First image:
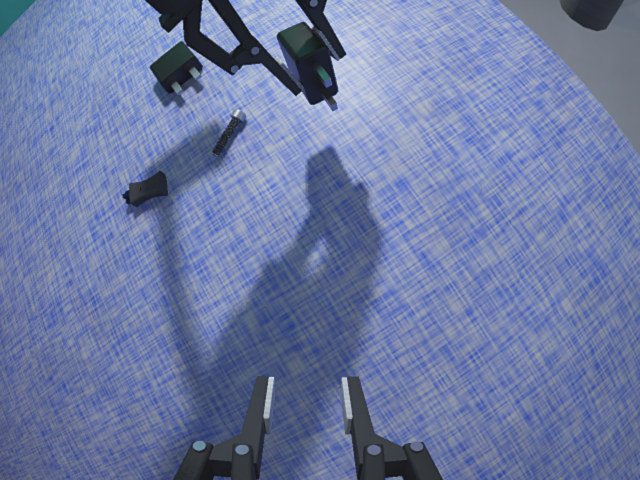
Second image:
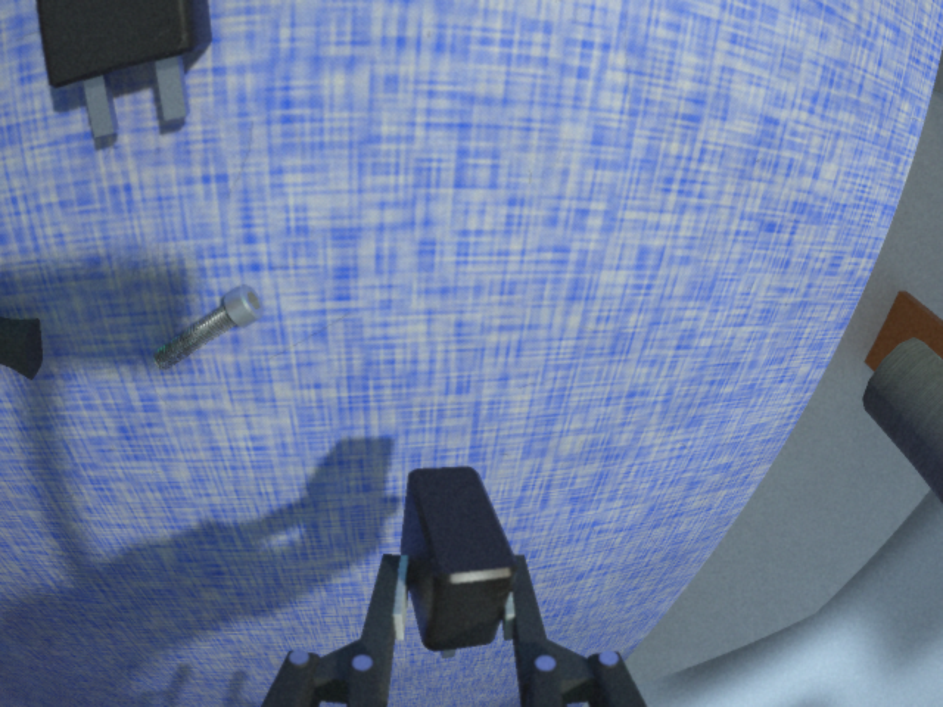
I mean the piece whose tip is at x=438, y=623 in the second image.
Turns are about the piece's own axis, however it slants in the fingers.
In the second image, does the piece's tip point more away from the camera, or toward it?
Away
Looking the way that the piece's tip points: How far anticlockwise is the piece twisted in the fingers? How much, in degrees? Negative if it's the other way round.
14
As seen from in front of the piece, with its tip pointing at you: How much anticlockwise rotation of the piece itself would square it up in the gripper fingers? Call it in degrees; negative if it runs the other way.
14
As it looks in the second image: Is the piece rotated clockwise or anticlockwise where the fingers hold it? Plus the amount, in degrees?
14 degrees anticlockwise
